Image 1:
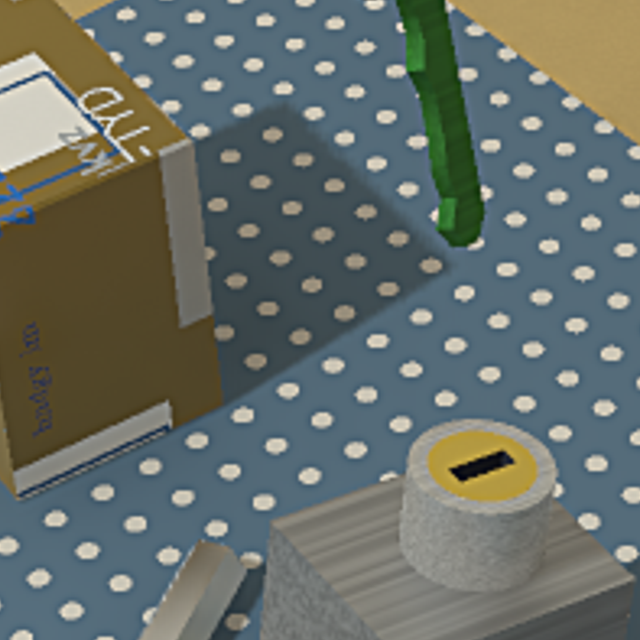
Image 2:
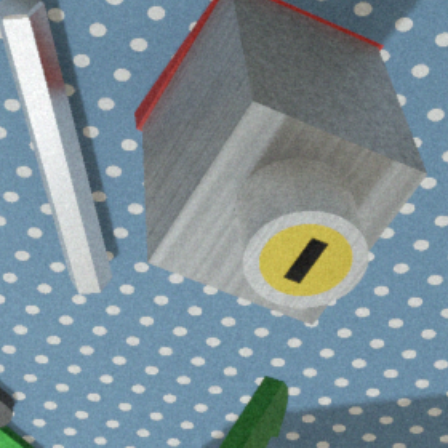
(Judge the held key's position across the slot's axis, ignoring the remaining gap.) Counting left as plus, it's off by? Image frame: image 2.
7.0 mm
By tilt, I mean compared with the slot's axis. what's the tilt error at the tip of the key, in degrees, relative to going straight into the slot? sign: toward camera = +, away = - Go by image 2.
-20°
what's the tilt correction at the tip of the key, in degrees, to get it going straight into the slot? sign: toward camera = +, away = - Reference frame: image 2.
+20°
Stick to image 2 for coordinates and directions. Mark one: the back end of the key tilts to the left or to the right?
left
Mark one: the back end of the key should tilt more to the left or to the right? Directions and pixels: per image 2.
right
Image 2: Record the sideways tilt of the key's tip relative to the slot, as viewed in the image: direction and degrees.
Right, 23°
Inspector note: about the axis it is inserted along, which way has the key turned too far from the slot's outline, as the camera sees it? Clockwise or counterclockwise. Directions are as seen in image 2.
counterclockwise
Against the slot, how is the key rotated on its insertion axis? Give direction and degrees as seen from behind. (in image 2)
Anticlockwise 26°
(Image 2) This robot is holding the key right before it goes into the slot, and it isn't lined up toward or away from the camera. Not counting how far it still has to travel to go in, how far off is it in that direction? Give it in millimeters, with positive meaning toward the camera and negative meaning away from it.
+5.1 mm
